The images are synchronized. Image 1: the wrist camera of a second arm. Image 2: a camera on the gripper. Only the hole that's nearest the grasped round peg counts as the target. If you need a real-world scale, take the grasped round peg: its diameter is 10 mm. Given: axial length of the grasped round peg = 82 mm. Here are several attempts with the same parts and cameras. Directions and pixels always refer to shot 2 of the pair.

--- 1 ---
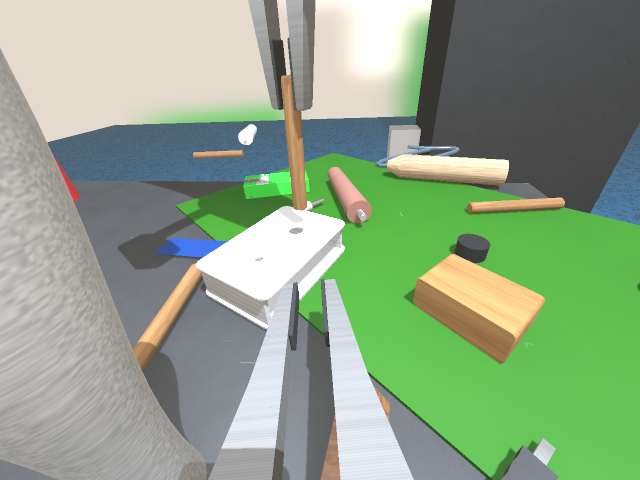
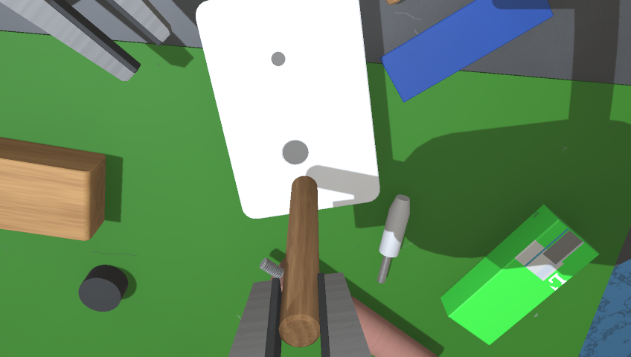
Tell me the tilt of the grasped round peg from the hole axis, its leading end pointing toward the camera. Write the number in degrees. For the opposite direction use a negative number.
0
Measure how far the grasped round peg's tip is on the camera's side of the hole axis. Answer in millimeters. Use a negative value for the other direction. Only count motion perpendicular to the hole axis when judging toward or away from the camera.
-9.2

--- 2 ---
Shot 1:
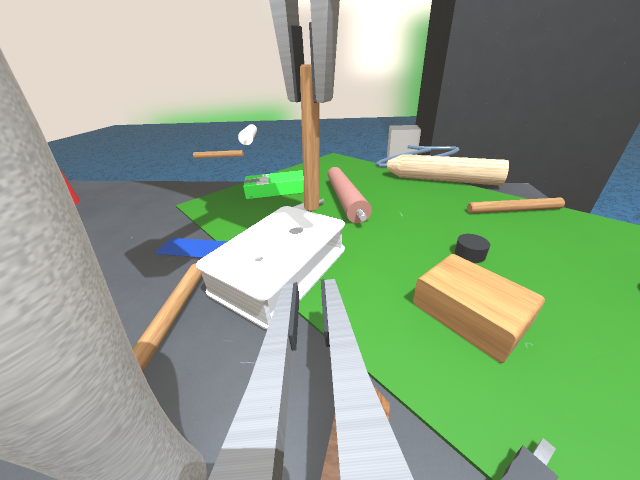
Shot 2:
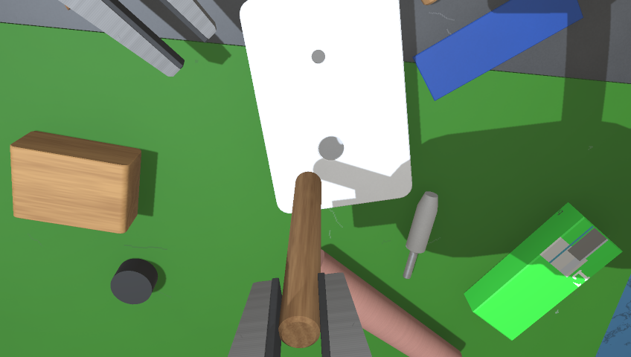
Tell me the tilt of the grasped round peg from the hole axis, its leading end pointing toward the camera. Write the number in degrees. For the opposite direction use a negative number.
2
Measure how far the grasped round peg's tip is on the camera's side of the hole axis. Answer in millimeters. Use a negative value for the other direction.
-6.5

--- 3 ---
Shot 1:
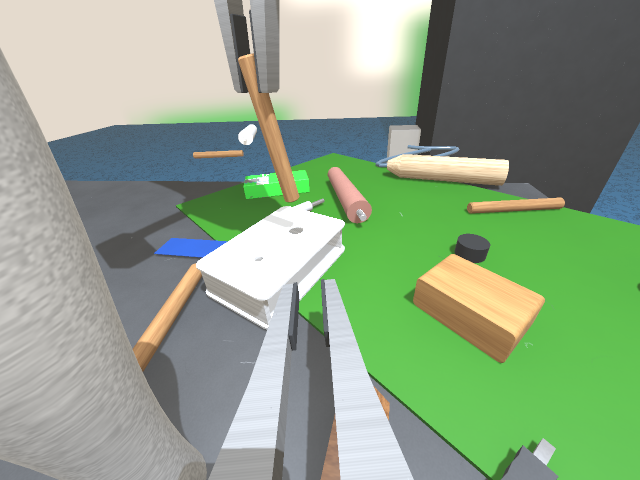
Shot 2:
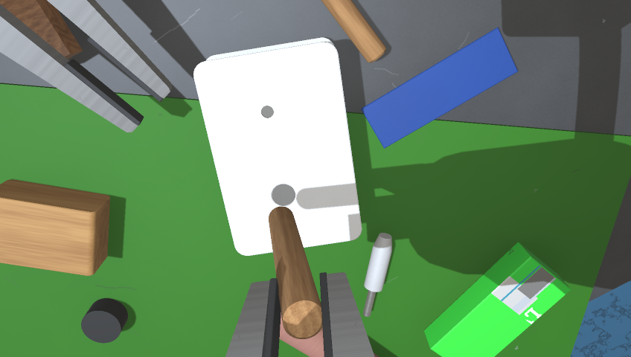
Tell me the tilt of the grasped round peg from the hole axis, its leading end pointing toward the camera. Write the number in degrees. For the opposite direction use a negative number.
-8
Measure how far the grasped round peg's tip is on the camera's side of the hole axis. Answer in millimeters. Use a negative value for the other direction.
0.2

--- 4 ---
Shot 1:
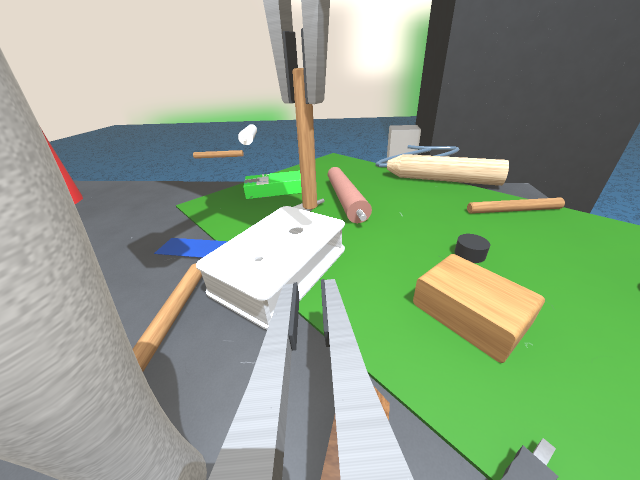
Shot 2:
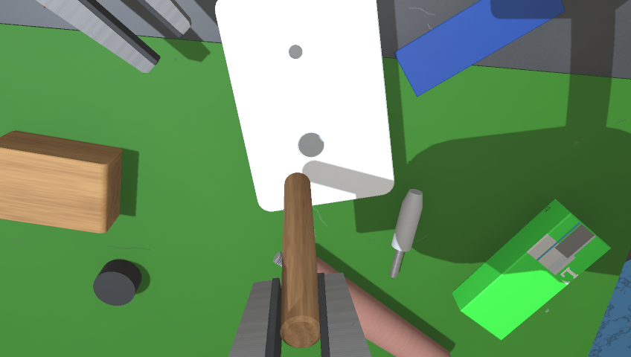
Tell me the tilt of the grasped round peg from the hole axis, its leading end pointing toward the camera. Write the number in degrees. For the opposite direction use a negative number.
2
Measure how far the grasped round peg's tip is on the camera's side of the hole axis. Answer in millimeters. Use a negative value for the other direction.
-10.0

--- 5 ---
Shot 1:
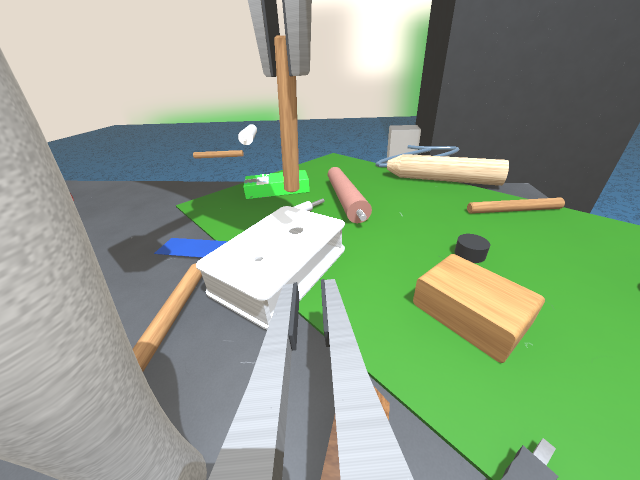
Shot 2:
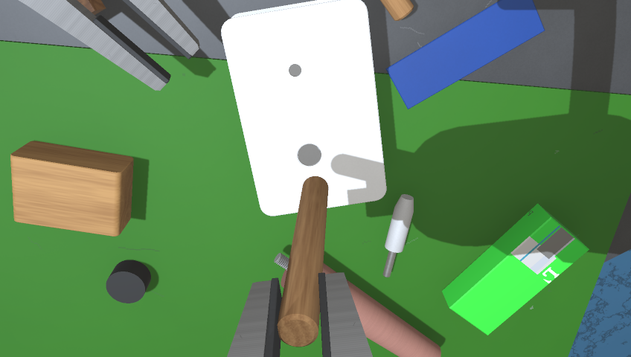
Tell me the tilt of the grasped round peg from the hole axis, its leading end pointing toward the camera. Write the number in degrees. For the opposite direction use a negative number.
0
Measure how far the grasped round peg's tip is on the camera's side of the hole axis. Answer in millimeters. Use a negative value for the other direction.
-1.9
